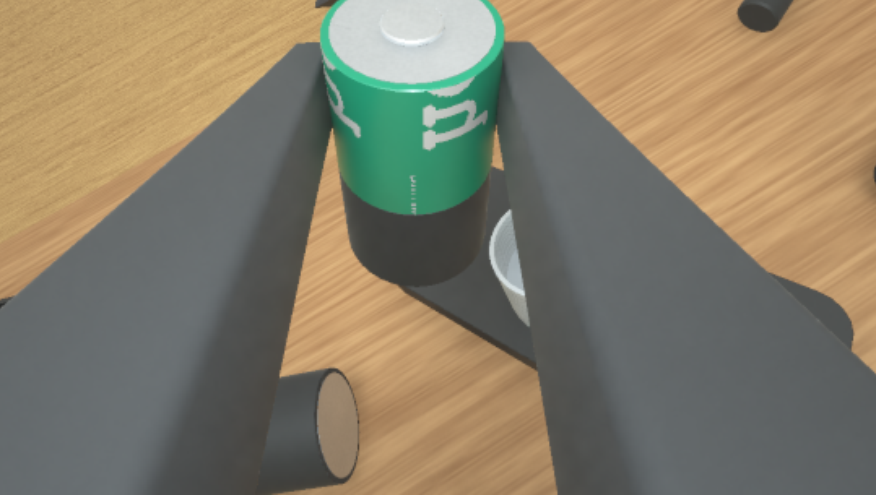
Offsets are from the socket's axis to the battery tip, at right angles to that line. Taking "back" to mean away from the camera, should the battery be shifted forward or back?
back

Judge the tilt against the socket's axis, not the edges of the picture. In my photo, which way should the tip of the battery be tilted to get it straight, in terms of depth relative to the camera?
Toward the camera

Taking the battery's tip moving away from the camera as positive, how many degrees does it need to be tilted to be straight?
-7°

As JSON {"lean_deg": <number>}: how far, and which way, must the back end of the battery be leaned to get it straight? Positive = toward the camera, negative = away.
{"lean_deg": -7}

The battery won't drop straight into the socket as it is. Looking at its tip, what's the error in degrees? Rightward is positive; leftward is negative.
-18°

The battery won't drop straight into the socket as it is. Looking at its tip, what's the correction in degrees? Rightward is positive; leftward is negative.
+18°

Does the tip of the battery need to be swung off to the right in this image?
Yes.

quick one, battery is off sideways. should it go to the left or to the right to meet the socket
to the right

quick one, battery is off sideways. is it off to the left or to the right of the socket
to the left
